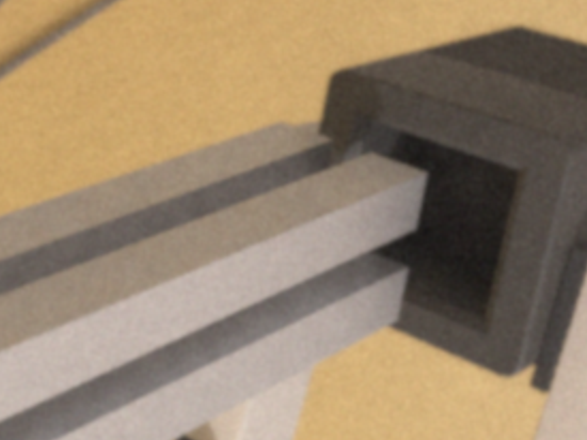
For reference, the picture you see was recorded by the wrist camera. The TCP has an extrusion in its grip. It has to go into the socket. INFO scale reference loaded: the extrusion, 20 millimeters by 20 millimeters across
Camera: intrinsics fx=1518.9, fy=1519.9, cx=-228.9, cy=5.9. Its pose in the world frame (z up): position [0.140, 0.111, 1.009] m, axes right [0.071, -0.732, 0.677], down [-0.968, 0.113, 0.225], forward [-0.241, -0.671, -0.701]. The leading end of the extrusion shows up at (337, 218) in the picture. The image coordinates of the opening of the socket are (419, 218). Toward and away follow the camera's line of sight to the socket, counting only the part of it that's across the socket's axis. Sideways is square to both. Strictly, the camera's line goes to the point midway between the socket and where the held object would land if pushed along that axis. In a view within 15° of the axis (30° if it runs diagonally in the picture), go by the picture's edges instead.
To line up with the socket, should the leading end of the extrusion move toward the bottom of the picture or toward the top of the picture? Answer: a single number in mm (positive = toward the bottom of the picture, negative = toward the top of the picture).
4

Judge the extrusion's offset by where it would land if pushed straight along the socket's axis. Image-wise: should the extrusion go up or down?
Down

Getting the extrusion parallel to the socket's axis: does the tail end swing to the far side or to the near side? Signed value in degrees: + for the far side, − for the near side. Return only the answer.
-1

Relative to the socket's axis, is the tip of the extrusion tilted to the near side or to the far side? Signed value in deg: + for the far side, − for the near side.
-1

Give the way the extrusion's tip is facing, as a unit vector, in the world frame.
[0.04, -1.00, 0.05]

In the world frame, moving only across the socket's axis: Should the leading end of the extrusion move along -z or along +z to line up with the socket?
+z

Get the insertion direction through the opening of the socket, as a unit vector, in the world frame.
[0.00, -1.00, 0.04]

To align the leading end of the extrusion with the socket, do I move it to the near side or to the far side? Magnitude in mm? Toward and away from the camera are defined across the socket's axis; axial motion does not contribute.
5 mm to the near side

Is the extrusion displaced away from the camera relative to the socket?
Yes

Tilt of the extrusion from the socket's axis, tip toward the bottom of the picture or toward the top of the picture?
Up

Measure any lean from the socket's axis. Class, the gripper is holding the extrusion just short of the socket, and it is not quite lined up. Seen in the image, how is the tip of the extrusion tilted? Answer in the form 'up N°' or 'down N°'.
up 2°
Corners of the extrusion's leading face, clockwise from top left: (281, 121), (426, 172), (397, 320), (257, 260)
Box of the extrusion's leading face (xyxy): [257, 121, 426, 320]
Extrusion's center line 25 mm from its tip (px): (225, 267)
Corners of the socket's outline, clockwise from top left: (362, 120), (514, 171), (479, 322), (333, 261)
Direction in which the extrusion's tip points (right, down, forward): [0.77, -0.14, 0.63]
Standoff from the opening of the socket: 10 mm
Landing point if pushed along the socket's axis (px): (377, 204)
